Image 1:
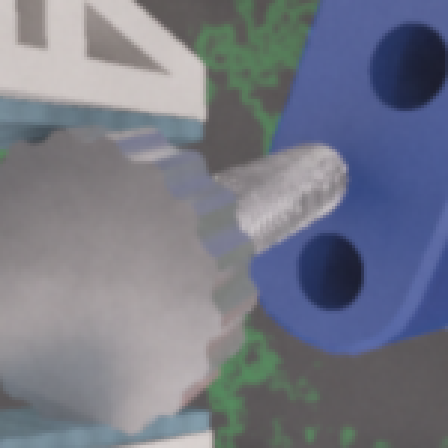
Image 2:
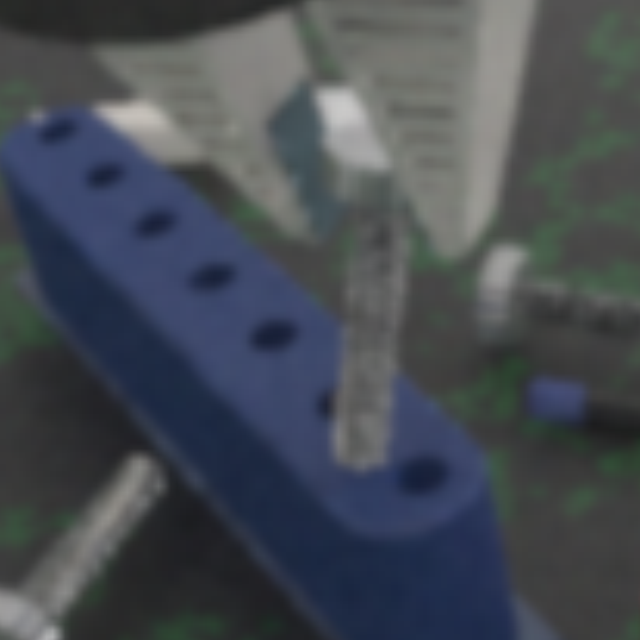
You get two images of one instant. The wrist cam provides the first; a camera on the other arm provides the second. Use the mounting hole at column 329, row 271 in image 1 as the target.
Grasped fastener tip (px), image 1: [314, 178]
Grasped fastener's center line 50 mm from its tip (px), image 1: [79, 287]
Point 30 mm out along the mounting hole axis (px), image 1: [143, 303]
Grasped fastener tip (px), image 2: [359, 455]
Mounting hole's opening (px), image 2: [421, 474]
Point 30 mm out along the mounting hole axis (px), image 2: [385, 312]
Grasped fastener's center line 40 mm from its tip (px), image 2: [383, 212]
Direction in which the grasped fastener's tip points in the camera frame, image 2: [-0.11, 0.93, 0.34]
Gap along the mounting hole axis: 1 mm
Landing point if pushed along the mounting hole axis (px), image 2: [361, 461]
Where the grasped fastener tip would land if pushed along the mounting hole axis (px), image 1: [320, 178]
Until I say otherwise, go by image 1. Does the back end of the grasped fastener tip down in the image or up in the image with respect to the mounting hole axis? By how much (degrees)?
Down, 9 deg
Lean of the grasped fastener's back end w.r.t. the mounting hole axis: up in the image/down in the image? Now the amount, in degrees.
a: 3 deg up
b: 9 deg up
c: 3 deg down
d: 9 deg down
d
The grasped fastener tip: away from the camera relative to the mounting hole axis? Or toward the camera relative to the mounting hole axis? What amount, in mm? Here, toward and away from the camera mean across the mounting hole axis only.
0 mm
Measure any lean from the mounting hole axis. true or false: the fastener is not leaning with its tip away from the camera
false
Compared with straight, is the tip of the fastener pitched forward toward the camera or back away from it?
The tip is pitched back away from the camera.
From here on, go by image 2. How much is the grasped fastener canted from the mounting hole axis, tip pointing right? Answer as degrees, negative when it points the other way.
-16
